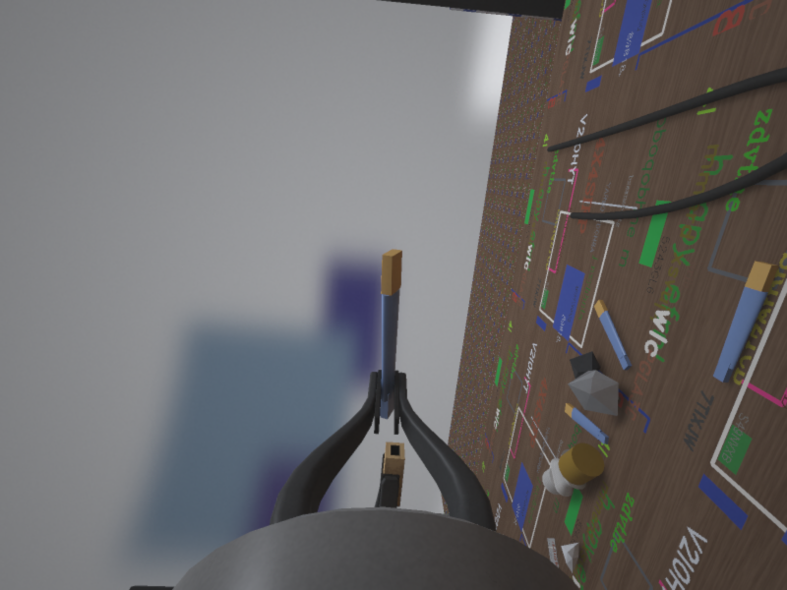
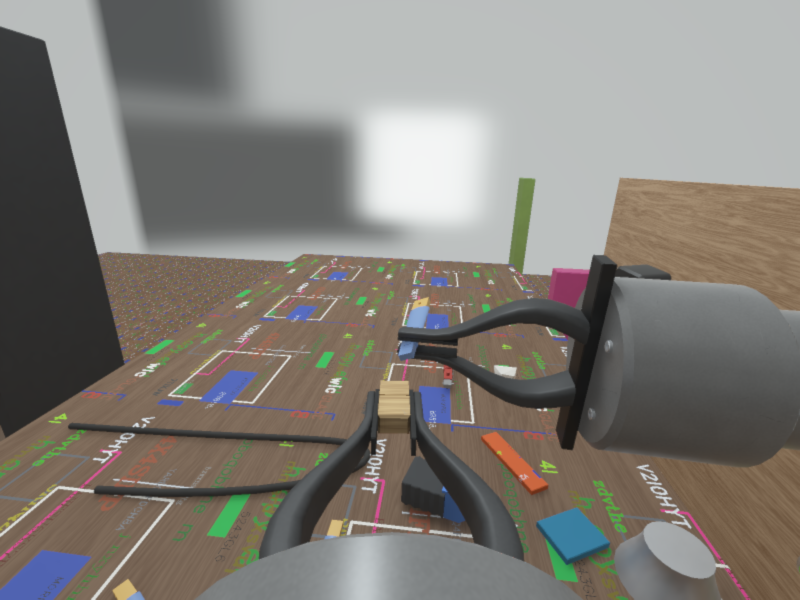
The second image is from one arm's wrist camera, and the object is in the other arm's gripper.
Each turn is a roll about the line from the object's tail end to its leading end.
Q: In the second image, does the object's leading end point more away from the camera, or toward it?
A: Toward
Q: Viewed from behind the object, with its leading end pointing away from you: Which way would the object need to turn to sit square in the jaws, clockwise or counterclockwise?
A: Counterclockwise
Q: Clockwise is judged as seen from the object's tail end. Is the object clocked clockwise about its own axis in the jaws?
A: Yes
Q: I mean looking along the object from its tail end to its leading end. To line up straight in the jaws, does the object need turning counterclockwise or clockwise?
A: Counterclockwise
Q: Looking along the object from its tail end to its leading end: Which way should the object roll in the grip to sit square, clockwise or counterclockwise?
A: Counterclockwise
